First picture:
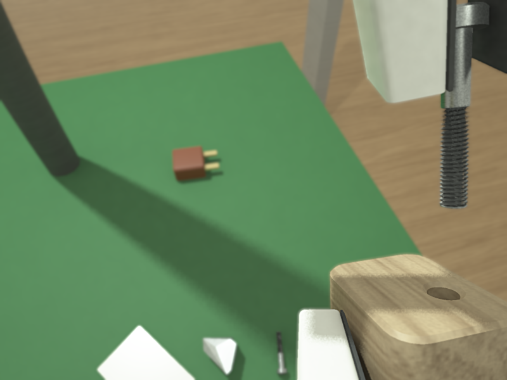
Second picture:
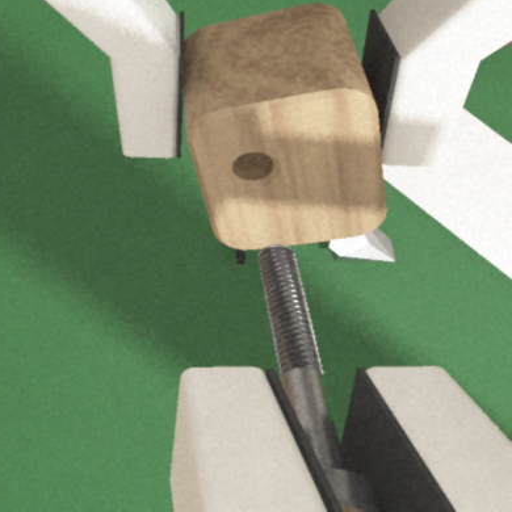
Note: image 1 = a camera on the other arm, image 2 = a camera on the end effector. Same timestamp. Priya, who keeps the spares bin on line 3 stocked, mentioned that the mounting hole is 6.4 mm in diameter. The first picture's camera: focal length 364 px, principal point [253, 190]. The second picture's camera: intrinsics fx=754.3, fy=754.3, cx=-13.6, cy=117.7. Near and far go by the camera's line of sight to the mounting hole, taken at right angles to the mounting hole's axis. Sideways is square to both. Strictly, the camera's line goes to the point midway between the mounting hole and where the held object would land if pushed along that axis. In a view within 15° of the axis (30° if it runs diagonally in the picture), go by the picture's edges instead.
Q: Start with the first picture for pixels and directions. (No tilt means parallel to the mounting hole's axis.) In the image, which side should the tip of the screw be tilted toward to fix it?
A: Left
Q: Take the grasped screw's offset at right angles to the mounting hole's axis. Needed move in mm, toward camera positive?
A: -3 mm
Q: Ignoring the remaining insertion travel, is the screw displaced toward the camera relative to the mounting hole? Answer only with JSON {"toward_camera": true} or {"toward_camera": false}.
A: {"toward_camera": true}
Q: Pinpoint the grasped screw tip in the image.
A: [453, 205]
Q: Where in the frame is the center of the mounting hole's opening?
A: [443, 290]
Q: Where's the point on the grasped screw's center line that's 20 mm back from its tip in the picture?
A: [455, 99]
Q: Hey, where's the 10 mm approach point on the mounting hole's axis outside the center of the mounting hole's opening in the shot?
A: [446, 246]
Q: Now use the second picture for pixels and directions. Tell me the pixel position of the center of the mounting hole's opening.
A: [253, 170]
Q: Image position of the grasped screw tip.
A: [275, 254]
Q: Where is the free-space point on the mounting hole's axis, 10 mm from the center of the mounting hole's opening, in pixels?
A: [260, 217]
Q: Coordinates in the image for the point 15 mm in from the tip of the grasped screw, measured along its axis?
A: [296, 350]
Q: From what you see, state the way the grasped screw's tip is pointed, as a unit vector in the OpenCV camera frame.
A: [0.11, -0.66, 0.74]
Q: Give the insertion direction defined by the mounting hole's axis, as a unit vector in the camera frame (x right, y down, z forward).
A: [0.15, -0.66, 0.74]
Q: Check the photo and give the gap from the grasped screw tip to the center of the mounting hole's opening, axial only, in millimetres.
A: 20
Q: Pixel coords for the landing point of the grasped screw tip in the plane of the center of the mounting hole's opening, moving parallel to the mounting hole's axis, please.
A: [259, 157]
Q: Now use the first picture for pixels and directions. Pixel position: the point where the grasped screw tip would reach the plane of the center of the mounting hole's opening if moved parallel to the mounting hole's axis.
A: [447, 297]
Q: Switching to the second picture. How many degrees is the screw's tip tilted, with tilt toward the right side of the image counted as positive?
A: -2°
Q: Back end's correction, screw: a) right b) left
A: b
